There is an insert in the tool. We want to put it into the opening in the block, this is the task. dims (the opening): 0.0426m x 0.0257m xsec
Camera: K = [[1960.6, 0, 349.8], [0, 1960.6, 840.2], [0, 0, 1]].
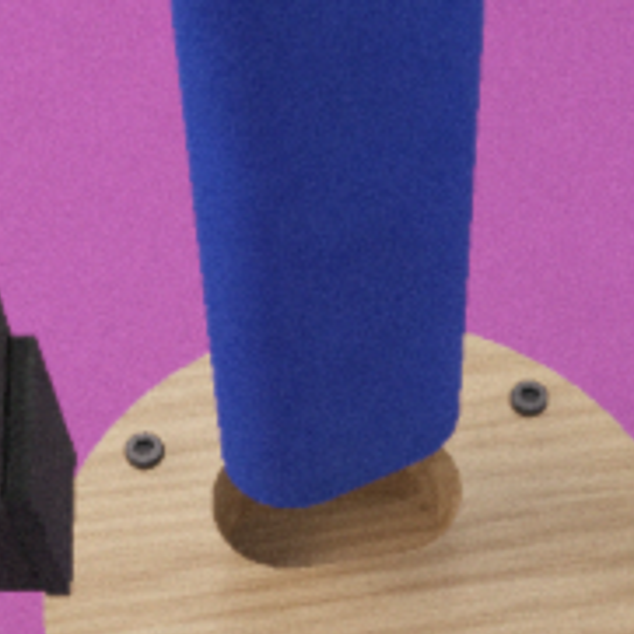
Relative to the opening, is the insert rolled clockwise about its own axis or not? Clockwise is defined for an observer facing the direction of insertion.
no
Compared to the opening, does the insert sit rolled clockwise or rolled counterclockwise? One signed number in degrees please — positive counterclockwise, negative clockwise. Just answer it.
17
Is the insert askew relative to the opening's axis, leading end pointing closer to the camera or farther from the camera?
closer
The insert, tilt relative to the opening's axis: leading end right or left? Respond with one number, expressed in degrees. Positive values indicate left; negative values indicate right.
-3
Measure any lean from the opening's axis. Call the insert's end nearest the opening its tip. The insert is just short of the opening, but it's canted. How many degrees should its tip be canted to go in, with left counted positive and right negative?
+3°
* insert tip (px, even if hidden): (341, 433)
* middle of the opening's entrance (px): (336, 494)
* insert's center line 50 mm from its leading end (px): (335, 204)
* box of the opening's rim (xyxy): [211, 423, 461, 568]
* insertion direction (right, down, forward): [-0.03, 0.37, 0.93]
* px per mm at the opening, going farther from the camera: 5.1
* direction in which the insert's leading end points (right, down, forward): [0.01, 0.44, 0.90]
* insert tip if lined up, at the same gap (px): (339, 433)
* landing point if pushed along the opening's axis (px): (338, 494)
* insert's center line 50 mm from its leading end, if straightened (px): (350, 226)
